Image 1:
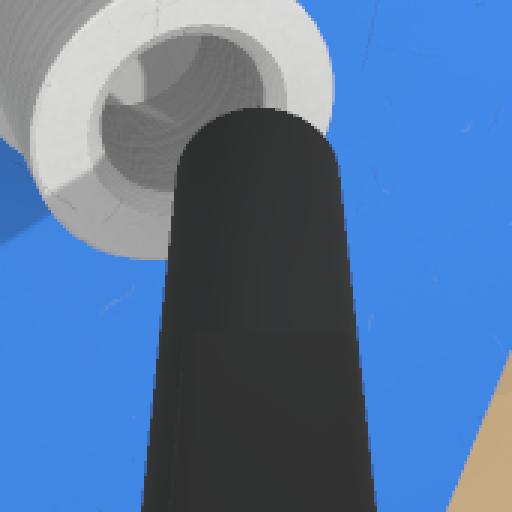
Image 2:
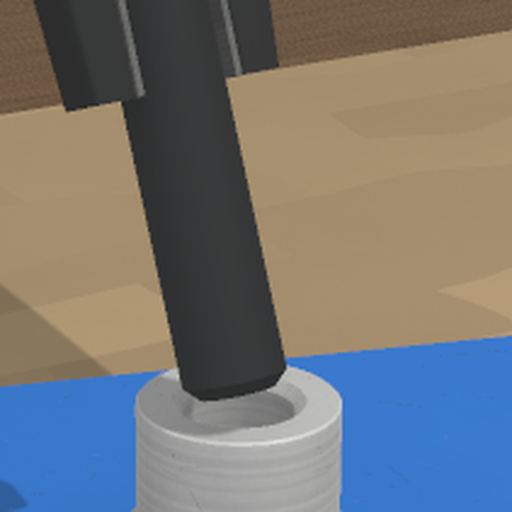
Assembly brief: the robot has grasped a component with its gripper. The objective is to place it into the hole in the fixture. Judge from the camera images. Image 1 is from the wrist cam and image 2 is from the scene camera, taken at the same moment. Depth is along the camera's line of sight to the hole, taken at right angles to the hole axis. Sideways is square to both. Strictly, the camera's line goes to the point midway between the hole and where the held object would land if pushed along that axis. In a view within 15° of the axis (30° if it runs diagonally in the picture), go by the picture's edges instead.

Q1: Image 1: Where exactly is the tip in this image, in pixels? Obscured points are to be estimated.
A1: [258, 168]
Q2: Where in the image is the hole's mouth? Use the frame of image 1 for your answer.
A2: [190, 121]
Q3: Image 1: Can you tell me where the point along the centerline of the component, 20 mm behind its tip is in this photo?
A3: [258, 303]
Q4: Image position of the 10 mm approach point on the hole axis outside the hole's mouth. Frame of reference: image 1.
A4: [227, 174]
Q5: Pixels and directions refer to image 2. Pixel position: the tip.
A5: [237, 392]
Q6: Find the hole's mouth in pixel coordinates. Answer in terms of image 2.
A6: [238, 399]
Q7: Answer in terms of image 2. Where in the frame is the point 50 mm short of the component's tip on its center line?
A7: [163, 42]
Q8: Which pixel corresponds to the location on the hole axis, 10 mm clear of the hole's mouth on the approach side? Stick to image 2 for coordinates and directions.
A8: [239, 335]
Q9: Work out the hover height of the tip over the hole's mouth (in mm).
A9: 4.0 mm
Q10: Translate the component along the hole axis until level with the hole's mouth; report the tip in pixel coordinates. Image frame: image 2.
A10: [237, 418]
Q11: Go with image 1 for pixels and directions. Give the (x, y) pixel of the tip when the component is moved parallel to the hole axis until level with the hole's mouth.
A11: [242, 148]
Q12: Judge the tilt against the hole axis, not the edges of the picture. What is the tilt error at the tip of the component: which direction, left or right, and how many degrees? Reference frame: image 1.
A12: Right, 18°
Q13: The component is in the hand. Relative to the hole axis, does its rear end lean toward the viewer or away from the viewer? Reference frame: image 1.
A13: toward
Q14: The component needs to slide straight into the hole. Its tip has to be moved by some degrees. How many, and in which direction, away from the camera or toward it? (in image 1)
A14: 11 degrees, toward the camera.
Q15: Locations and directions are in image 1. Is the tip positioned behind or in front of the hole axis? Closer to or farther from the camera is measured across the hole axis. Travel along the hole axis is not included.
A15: behind
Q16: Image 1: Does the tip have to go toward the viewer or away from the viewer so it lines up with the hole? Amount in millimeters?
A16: toward, 5.9 mm
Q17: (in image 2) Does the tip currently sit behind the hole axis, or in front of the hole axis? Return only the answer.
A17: in front
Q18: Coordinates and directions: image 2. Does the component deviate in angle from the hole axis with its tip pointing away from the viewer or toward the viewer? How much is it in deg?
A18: toward, 17°
